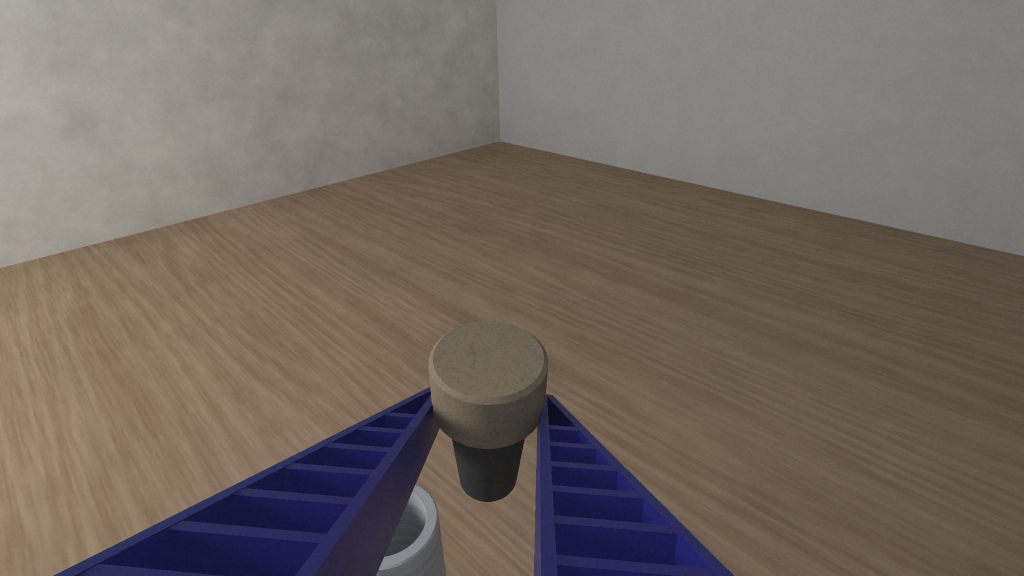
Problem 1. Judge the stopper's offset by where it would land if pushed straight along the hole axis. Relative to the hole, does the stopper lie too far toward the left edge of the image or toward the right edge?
It lies too far toward the right edge.

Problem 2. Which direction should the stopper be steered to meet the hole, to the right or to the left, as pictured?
It should be steered to the left.

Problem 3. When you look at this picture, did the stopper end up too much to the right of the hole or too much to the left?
right

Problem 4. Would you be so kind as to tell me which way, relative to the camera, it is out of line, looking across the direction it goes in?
Away from the camera

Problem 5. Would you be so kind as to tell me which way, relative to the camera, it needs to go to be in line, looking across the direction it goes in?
Toward the camera

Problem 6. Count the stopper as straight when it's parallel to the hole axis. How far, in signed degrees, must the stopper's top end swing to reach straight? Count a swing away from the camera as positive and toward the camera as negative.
+7°

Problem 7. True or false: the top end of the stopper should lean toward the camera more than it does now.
False
